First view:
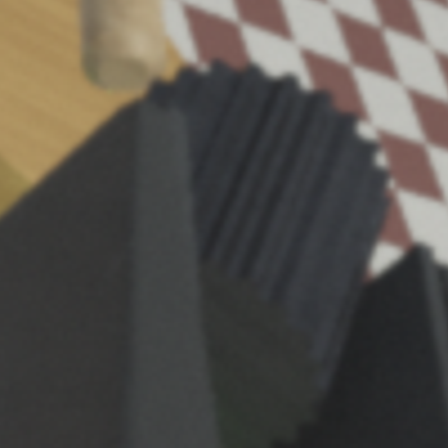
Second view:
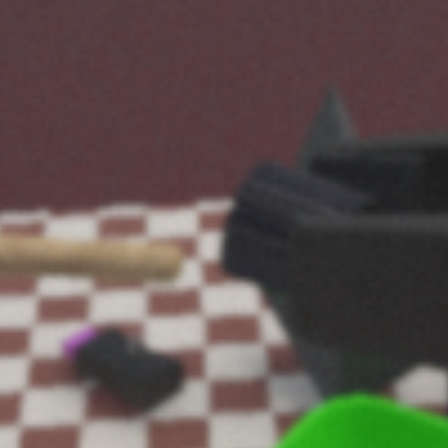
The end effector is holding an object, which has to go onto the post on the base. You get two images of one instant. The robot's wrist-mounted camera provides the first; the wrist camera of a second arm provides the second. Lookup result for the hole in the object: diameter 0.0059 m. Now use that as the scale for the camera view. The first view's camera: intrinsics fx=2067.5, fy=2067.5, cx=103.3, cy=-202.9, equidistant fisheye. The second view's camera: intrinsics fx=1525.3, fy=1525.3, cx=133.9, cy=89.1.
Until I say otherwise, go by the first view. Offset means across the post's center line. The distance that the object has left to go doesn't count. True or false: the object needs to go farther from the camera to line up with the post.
False
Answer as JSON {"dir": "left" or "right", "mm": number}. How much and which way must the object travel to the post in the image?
{"dir": "left", "mm": 7.7}
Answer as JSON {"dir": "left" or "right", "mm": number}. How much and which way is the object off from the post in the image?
{"dir": "right", "mm": 7.7}
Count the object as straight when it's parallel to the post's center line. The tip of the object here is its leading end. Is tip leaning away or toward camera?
away
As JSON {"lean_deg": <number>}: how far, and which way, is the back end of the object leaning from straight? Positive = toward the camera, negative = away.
{"lean_deg": 5}
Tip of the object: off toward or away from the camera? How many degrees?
Away, 5°
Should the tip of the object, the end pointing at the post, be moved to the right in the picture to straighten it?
No
